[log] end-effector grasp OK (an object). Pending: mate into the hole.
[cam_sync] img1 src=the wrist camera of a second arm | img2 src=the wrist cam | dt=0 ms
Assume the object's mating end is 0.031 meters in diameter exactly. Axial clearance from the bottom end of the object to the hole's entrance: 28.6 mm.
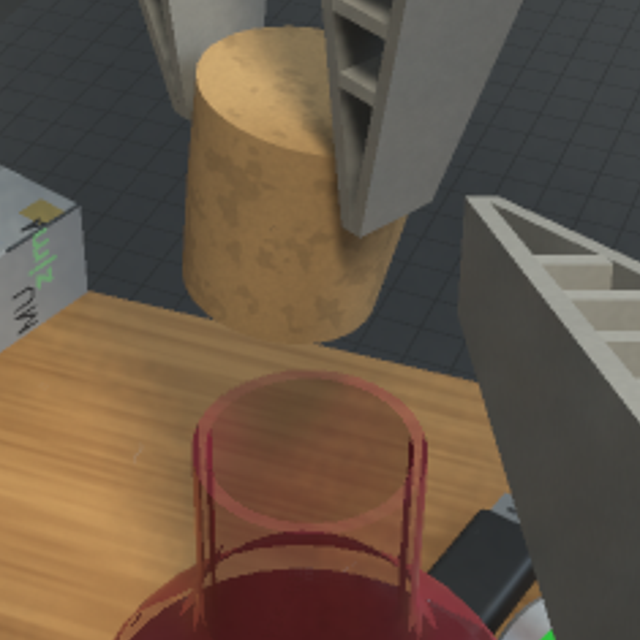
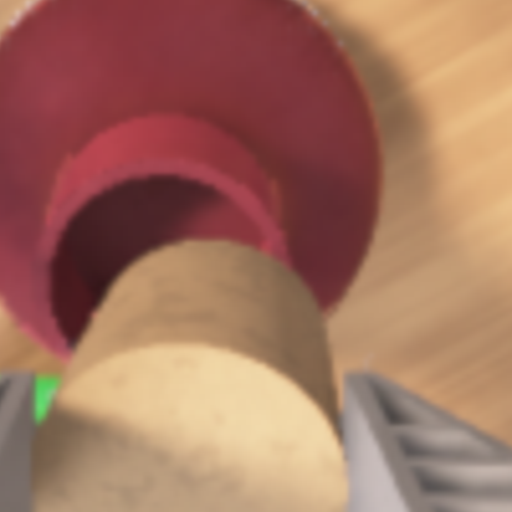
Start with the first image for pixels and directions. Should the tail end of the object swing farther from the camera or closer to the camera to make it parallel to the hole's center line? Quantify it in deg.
1° closer

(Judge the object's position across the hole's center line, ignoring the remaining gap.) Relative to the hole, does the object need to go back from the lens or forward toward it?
Forward toward the lens, 4.7 mm.

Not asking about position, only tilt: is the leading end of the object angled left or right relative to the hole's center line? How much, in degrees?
9° left
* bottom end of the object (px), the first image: [278, 280]
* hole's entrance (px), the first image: [309, 447]
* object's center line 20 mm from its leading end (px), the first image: [302, 167]
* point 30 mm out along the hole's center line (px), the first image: [311, 293]
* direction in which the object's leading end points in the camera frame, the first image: [-0.13, 0.80, 0.59]
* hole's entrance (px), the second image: [161, 286]
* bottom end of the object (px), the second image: [211, 348]
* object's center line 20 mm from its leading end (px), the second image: [197, 428]
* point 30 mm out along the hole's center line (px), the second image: [157, 356]
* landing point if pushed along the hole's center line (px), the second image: [208, 283]
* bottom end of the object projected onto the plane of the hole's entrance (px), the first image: [279, 425]

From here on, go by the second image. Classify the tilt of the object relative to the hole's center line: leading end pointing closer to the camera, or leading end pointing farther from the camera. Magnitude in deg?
8° closer

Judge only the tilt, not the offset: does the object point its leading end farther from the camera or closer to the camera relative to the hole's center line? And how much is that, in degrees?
8° closer
